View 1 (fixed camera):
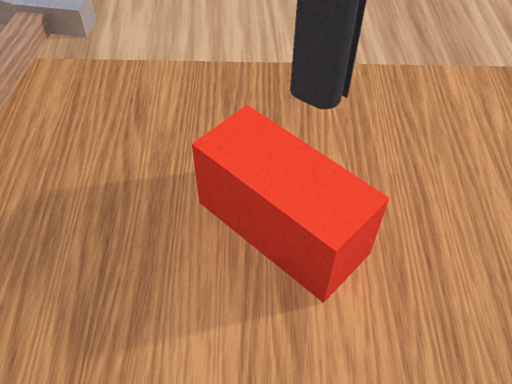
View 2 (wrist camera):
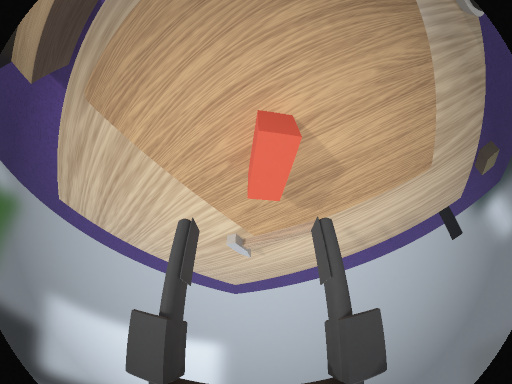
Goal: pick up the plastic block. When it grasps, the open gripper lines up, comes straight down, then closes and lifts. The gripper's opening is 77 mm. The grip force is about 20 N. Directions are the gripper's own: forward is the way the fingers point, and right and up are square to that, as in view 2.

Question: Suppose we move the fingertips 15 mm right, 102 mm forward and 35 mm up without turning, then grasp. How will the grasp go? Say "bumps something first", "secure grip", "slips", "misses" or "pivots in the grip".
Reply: misses

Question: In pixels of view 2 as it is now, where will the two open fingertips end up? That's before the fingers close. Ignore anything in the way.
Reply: (229, 109) and (310, 110)
